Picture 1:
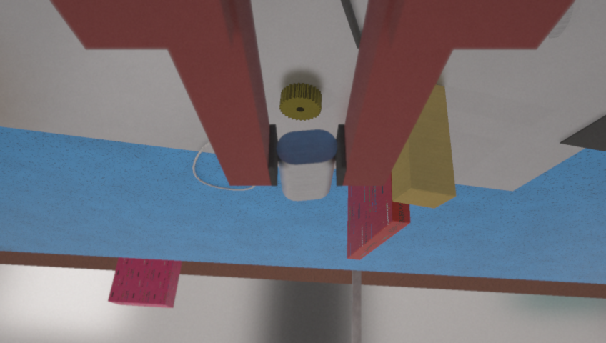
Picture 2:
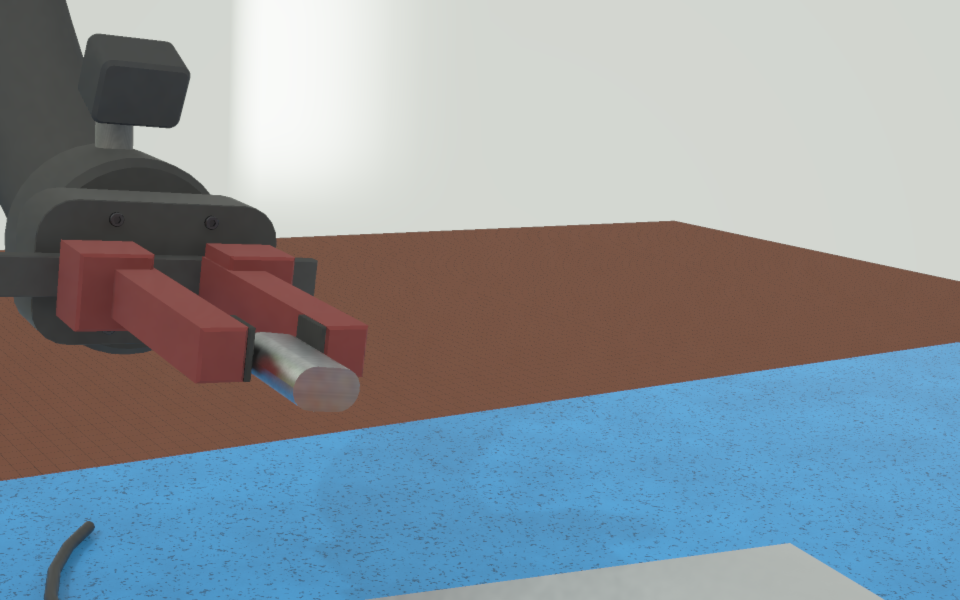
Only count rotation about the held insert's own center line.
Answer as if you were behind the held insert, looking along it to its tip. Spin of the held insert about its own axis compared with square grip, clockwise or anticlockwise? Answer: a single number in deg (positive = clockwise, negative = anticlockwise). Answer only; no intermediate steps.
-5

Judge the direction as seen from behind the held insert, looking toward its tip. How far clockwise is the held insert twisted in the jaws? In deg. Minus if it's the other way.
-5

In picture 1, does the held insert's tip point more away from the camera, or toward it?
Away
